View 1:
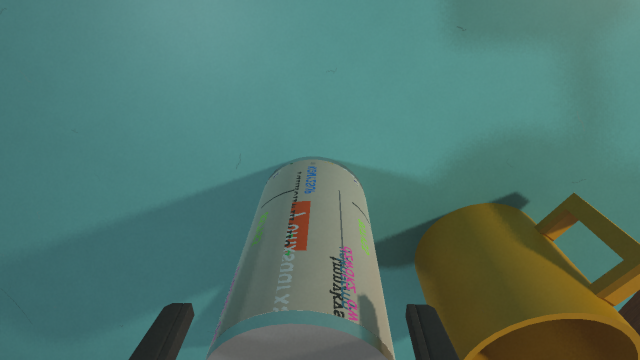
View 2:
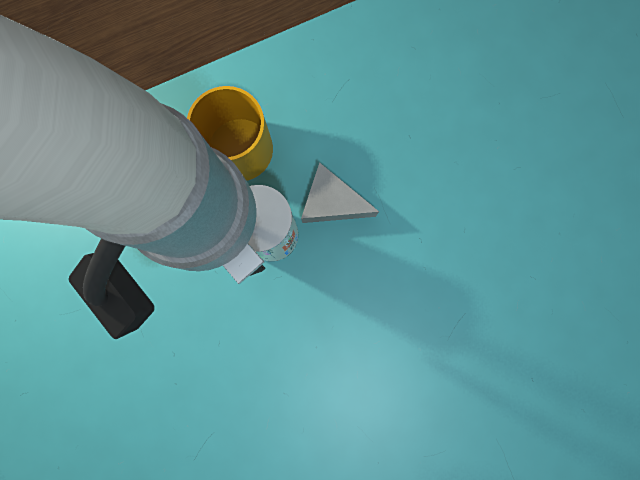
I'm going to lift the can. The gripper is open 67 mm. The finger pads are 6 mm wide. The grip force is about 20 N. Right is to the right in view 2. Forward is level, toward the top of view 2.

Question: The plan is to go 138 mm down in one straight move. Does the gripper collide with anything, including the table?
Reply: Yes
